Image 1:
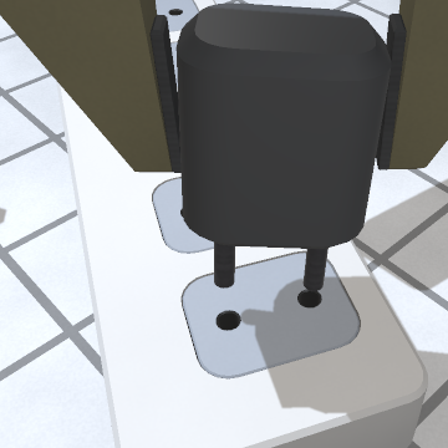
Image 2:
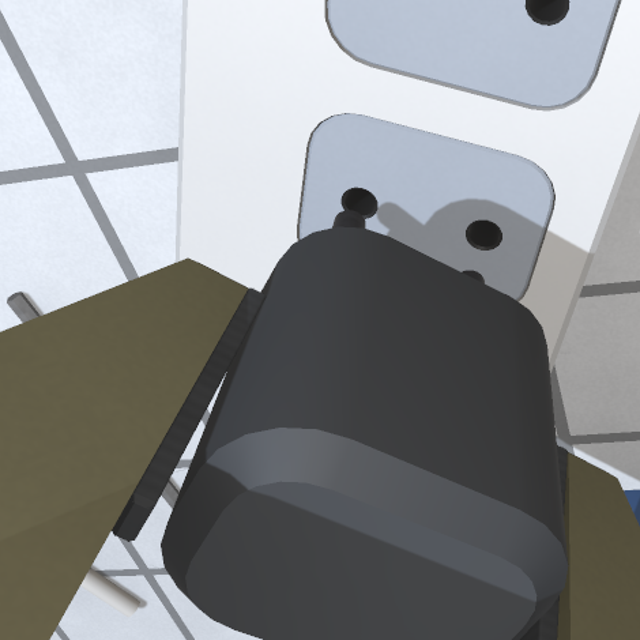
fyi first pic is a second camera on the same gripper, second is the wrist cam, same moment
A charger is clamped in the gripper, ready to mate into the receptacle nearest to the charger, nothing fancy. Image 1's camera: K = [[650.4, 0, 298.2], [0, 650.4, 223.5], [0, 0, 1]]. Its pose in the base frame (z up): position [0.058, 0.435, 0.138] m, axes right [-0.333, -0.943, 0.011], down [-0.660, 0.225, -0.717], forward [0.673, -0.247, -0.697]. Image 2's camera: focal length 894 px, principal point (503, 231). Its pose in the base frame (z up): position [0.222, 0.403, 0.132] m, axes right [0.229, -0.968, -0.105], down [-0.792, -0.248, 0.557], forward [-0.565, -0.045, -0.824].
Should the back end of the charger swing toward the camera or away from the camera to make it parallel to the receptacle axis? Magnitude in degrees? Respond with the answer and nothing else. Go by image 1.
7° toward
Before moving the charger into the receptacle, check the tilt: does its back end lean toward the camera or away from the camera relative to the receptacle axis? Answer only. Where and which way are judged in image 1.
Away
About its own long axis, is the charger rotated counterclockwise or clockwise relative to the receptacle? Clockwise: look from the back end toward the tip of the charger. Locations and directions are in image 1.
Clockwise
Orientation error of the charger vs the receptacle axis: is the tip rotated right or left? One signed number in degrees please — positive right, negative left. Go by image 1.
-4
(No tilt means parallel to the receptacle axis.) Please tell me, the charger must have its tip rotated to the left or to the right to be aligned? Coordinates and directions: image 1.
To the right.
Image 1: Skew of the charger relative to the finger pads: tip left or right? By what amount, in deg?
4° left
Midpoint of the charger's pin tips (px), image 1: (268, 284)
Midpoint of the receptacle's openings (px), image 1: (269, 309)
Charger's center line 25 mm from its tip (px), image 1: (275, 187)
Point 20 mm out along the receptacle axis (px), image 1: (267, 247)
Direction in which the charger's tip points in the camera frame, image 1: [-0.08, 0.79, 0.60]
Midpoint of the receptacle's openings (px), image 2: (421, 219)
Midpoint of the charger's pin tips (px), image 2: (411, 252)
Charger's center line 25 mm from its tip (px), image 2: (395, 364)
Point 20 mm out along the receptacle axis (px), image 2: (394, 303)
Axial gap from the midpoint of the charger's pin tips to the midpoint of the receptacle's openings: 8.4 mm
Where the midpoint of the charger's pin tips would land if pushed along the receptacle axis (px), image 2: (422, 219)
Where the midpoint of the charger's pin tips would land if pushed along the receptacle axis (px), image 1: (269, 309)
